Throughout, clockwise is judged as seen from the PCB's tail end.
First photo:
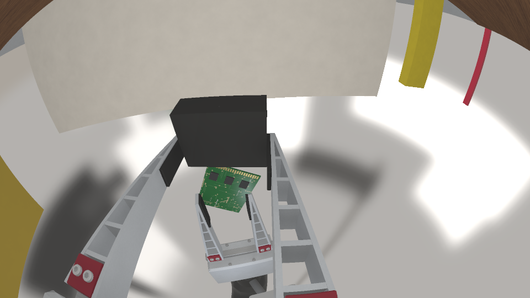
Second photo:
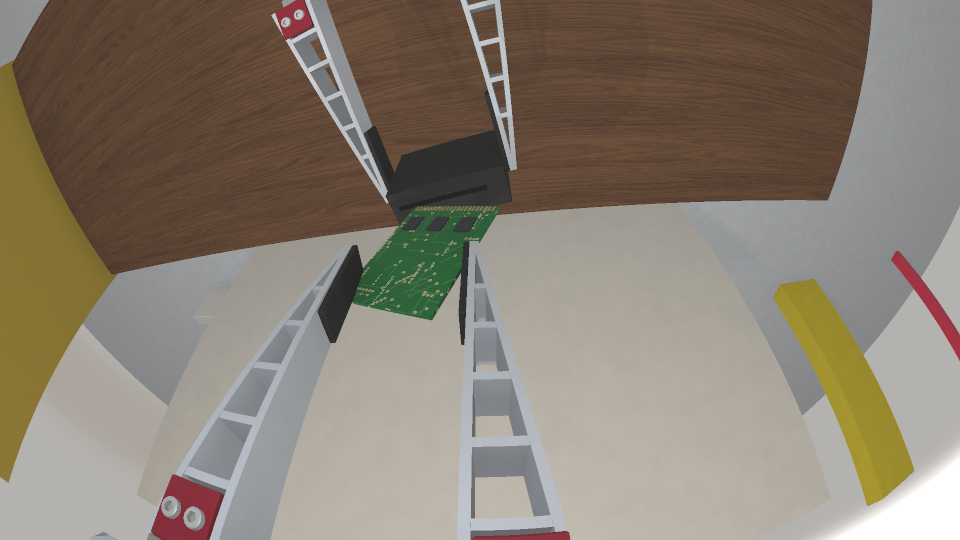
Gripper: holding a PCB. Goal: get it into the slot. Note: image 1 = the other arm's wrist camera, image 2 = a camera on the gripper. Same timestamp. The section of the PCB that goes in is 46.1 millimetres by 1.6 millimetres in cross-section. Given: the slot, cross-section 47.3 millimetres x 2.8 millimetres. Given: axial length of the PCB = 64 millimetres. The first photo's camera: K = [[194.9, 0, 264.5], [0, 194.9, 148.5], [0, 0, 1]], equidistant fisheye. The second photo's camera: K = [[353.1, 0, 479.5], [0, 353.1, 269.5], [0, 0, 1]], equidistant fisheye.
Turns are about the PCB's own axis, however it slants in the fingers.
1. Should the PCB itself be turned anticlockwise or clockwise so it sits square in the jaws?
clockwise
